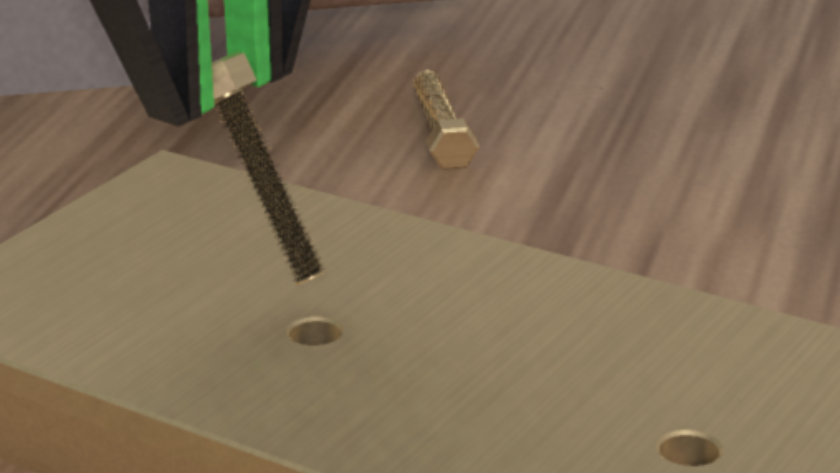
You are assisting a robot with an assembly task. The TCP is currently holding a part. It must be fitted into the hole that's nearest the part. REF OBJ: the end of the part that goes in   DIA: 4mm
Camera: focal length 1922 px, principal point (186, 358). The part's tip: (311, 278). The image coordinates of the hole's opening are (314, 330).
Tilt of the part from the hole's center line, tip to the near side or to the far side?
near side

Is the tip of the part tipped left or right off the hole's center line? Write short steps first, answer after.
Tip at (311, 278)
20 mm back along its center line: (233, 109)
If it were straight, that would be at (305, 107)
The difference has a component of 73.0 px left
At about 9.51 px/mm, that's 73.0 / 9.51 = 7.7 mm
Its tail end leans asin(7.7 / 20) = 23° that way, so its tip points right
Final answer: right

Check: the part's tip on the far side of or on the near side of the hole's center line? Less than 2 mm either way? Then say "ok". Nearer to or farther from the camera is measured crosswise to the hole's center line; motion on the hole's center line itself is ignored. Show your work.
Tip at (311, 278), hole at (314, 330)
Gap along the axis ≈ 3.3 mm
Pushed straight in, it lands at (312, 304)
Its miss has a component of 26.2 px to the far side
Scale that way ≈ 4.54 px/mm
Offset = 26.2 / 4.54 = 5.8 mm
Final answer: far side
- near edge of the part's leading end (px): (308, 280)
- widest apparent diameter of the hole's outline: 52 px
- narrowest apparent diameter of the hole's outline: 26 px
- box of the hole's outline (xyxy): [289, 318, 340, 343]
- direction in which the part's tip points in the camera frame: [0.42, 0.90, 0.08]
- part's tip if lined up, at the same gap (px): (313, 304)
